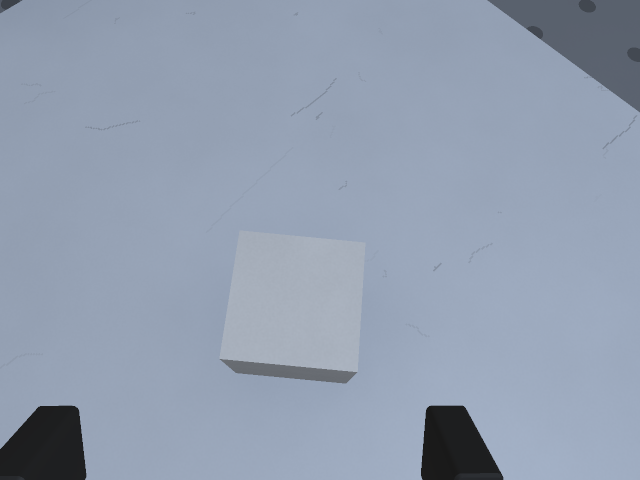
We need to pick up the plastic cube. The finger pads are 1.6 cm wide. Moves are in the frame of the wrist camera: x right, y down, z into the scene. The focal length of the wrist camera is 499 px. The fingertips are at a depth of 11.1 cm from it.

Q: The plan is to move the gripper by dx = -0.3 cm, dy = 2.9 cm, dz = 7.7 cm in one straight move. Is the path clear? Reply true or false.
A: false

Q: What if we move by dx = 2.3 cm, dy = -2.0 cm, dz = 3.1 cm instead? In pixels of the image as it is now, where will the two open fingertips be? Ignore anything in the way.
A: [216, 327] and [479, 328]

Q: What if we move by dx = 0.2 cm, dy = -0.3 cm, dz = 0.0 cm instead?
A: [93, 427] and [432, 426]

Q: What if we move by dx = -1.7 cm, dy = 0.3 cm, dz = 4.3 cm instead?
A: [95, 394] and [339, 394]

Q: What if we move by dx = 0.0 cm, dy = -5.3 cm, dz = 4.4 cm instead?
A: [151, 213] and [393, 216]

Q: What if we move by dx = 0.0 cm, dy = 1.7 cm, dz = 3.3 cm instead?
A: [137, 457] and [399, 456]
